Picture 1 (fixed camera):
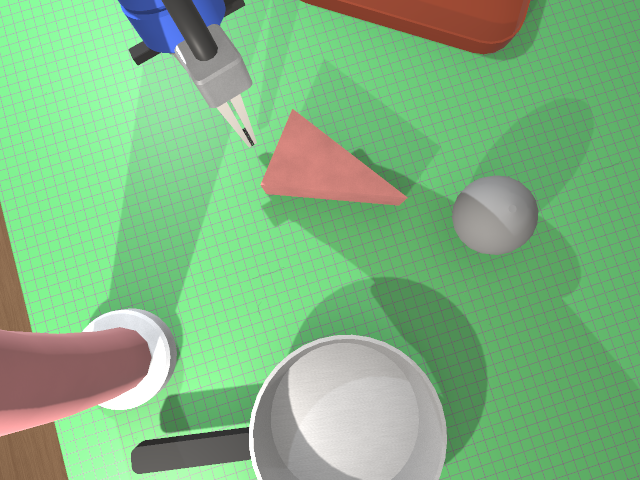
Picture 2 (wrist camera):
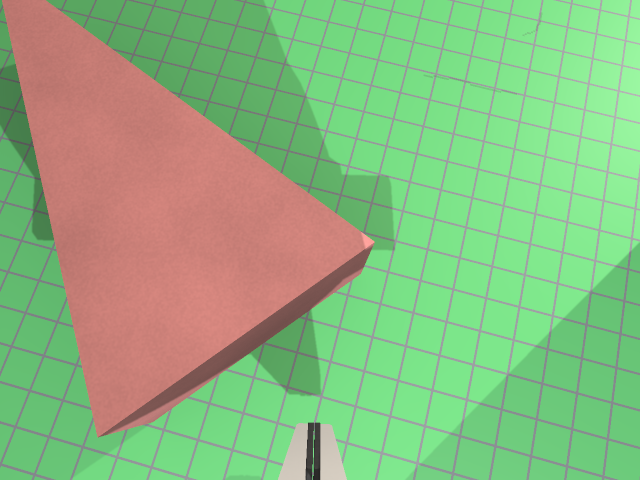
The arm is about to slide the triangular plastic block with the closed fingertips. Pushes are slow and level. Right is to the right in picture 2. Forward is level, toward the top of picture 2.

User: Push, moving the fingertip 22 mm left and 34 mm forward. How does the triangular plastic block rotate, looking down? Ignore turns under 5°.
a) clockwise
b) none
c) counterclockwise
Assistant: b

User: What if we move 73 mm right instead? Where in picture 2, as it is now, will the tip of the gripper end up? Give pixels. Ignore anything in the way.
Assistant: [584, 430]
